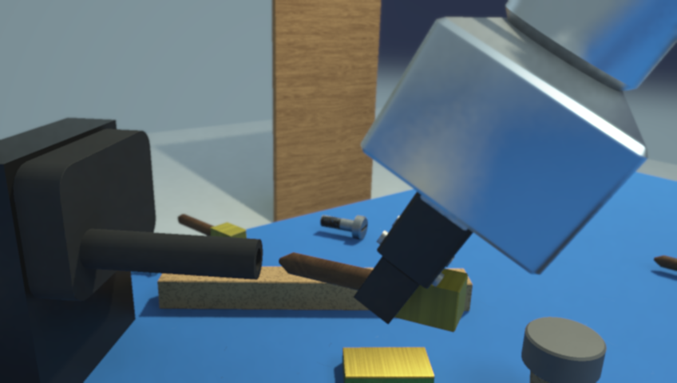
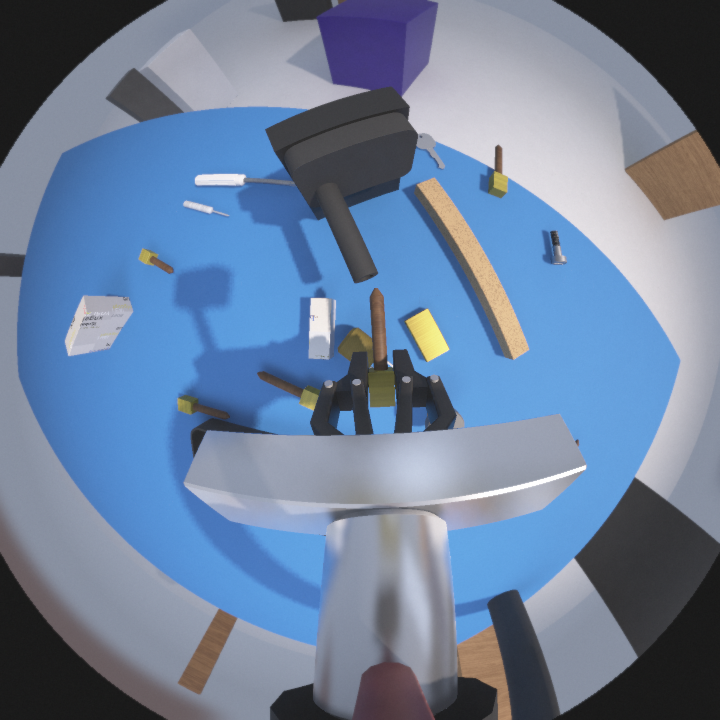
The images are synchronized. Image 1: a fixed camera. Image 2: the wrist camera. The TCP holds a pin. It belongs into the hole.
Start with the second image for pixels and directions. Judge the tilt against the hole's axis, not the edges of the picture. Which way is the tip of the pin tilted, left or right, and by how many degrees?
Right, 19 degrees

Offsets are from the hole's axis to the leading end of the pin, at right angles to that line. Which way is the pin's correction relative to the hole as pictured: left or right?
Left

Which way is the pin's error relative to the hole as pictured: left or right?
Right

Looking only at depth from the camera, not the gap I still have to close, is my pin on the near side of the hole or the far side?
It's on the far side.
